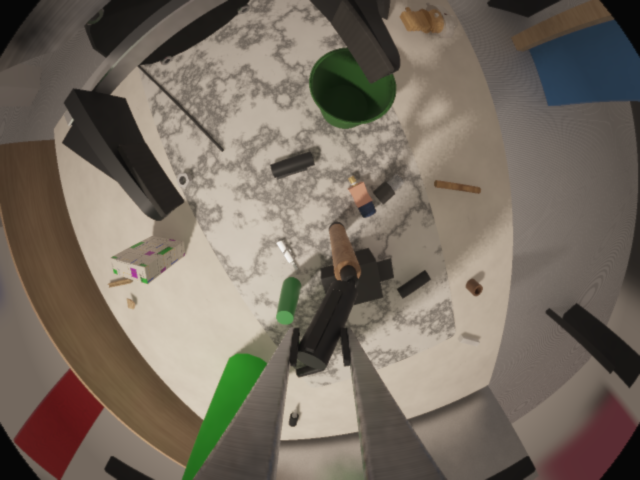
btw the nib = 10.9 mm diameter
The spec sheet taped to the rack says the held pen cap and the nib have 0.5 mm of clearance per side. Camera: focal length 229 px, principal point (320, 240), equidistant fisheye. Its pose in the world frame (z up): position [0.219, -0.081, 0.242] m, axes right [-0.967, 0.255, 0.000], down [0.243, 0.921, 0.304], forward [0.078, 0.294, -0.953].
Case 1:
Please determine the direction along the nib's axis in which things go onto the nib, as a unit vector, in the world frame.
[0.00, 0.00, -1.00]
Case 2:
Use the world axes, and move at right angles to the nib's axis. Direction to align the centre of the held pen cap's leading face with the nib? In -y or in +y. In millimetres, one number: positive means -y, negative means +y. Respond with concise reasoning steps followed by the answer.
Move right ≈ 4.4 mm, along [-1.00, 0.02, 0.00]
Move away from the camera ≈ 5.4 mm, along [0.02, 1.00, 0.00]
y: 4.4 × 0.02 + 5.4 × 1.0 = 5.5 mm
Answer: -5.5
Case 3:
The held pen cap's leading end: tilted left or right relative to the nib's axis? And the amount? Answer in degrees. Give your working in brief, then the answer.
Leading end at (344, 290)
30 mm back along its center line: (321, 337)
If it were straight, that would be at (350, 326)
The difference has a component of 32.0 px left
At about 2.33 px/mm, that's 32.0 / 2.33 = 13.7 mm
Its back end leans asin(13.7 / 30) = 27° that way, so its leading end points right
Answer: right, 27°
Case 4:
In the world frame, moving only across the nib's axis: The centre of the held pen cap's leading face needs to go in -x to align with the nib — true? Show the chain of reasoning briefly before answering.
Move right ≈ 4.4 mm, along [-1.00, 0.02, 0.00]
Move away from the camera ≈ 5.4 mm, along [0.02, 1.00, 0.00]
x: 4.4 × -1.0 + 5.4 × 0.02 = -4.3 mm
Answer: yes
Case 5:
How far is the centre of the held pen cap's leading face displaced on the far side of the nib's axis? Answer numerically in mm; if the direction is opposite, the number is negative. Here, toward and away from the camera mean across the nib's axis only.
-5.4
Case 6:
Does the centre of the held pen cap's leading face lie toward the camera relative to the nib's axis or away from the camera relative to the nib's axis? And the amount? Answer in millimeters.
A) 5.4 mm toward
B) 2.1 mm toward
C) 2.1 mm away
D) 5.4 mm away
A
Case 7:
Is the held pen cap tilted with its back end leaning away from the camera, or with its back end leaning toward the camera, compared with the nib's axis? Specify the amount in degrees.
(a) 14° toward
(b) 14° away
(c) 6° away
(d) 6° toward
b
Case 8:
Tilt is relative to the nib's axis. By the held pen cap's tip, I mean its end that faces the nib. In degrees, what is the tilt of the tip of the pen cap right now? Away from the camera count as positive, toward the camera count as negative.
-14°
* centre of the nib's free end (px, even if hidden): (352, 290)
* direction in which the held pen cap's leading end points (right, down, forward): [0.39, -0.57, 0.72]
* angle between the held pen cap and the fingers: 31°
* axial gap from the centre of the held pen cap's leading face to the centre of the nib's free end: 6.3 mm
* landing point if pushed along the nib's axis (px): (342, 284)
